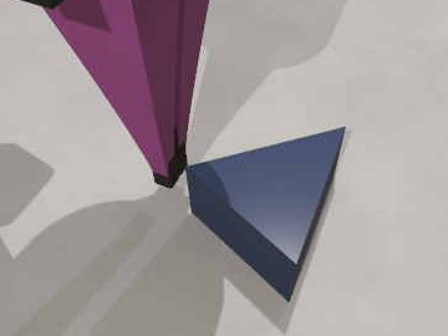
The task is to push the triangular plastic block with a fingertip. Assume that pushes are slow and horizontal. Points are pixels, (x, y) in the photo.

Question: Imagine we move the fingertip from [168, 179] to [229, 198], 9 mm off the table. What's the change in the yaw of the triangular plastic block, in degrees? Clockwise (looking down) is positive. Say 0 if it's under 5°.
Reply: -7
